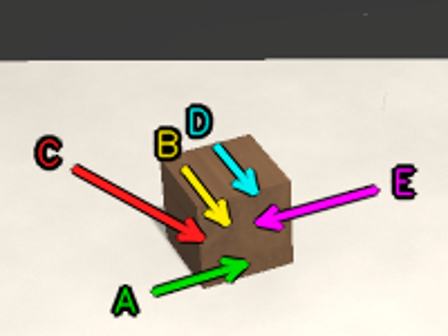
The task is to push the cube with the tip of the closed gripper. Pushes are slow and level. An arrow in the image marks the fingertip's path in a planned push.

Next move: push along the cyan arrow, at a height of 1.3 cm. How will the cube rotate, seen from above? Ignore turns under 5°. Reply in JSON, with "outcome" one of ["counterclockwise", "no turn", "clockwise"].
{"outcome": "clockwise"}
